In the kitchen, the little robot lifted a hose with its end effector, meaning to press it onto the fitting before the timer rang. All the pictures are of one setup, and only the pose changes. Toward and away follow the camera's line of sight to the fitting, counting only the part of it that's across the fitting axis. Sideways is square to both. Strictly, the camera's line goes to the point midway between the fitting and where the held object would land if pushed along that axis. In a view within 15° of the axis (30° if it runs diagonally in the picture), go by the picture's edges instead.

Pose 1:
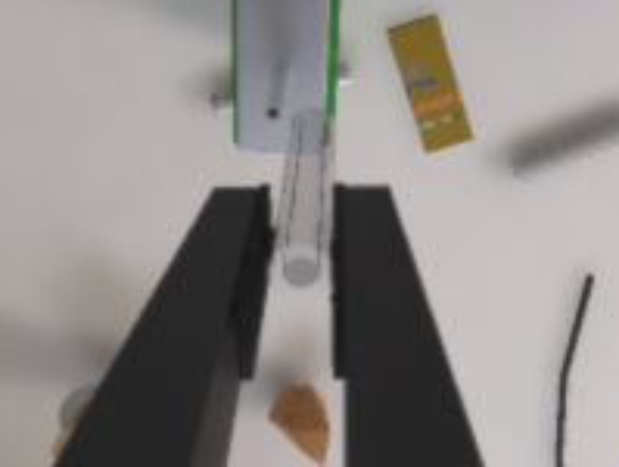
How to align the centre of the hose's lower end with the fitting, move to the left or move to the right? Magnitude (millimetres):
Left, 8.8 mm
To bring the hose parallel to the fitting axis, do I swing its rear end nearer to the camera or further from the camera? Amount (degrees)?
Nearer, 3°
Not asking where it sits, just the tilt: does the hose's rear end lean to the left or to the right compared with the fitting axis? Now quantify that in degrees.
Right, 1°
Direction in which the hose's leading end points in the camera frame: [-0.03, -0.41, 0.91]

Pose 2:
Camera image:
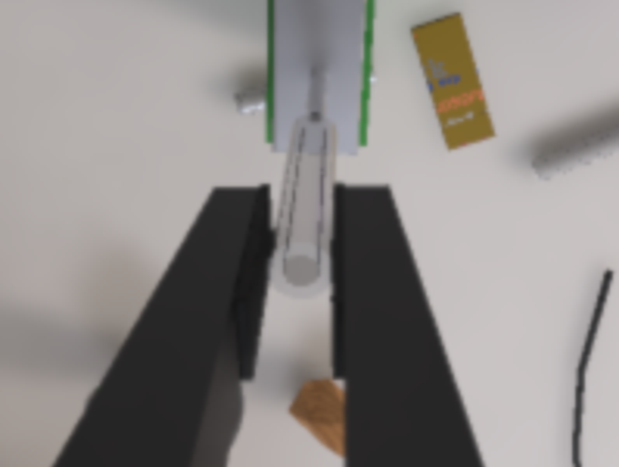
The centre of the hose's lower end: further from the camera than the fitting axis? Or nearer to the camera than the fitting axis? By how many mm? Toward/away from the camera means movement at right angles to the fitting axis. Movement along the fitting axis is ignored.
0.0 mm
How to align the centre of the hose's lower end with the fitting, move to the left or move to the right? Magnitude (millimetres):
0.0 mm
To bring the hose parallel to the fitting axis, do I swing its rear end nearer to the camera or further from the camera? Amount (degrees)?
0°
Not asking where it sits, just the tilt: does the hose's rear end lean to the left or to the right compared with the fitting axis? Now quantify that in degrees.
0°
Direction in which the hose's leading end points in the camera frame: [-0.02, -0.38, 0.92]

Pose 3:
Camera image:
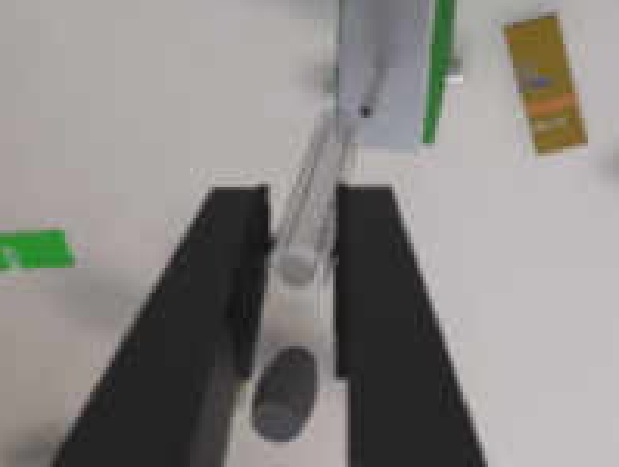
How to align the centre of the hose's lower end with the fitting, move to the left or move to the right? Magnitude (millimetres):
Right, 3.7 mm
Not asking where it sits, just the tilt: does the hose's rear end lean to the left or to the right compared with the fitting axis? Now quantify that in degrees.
Right, 4°
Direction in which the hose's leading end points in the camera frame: [0.09, -0.41, 0.91]

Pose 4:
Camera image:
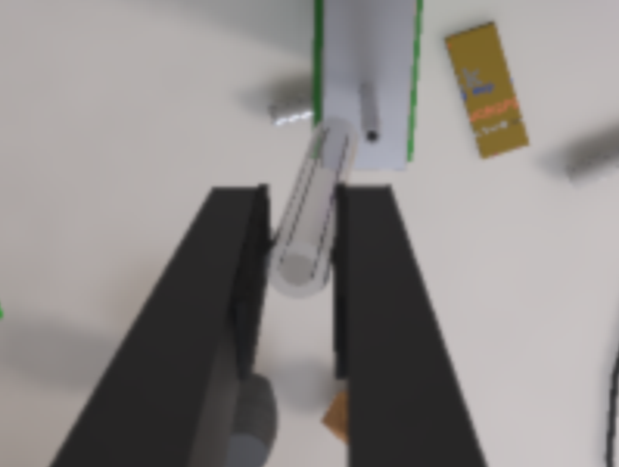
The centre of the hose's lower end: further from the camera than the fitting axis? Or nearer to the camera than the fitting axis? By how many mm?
Nearer, 2.7 mm
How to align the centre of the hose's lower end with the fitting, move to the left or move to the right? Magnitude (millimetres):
Right, 7.6 mm
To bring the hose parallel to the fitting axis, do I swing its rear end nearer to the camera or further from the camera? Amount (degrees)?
Further, 1°
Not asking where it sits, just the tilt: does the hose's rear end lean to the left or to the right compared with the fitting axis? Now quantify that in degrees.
Left, 6°
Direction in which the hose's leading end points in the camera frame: [0.07, -0.36, 0.93]
